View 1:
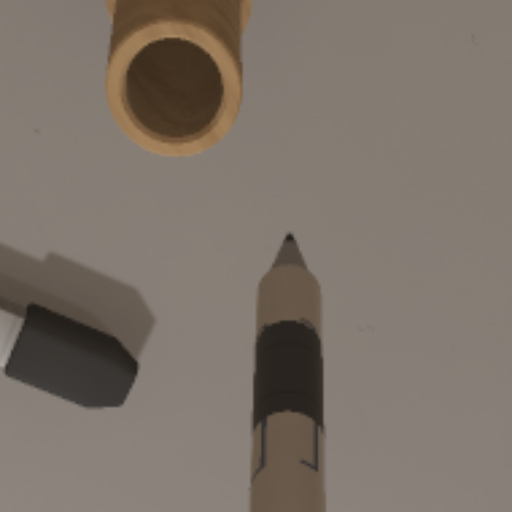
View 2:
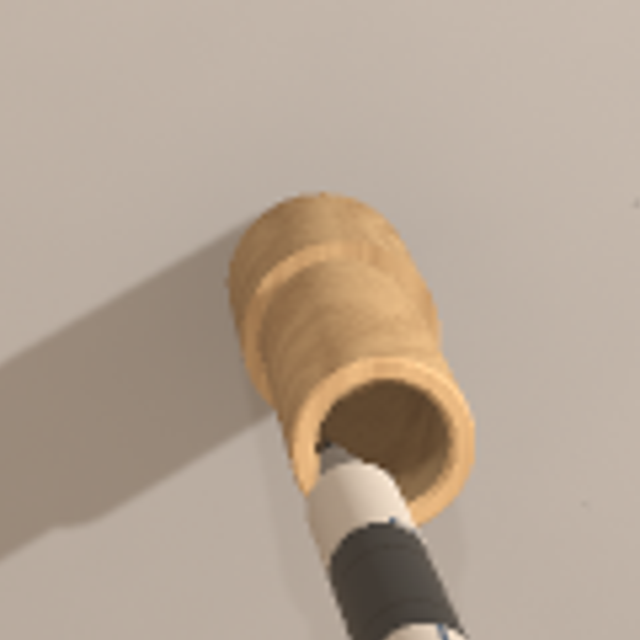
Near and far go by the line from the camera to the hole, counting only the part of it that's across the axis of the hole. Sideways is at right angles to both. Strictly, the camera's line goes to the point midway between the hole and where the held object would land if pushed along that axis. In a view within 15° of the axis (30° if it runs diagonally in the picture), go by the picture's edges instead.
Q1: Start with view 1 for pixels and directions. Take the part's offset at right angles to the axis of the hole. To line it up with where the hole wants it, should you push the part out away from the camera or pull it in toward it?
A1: Pull in

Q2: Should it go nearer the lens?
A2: Yes

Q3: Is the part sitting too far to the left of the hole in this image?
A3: No

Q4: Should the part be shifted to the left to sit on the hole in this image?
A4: Yes

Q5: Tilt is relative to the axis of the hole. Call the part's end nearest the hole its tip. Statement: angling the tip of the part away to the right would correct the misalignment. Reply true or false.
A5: false

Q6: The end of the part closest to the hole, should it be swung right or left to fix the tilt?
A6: It should be swung left.
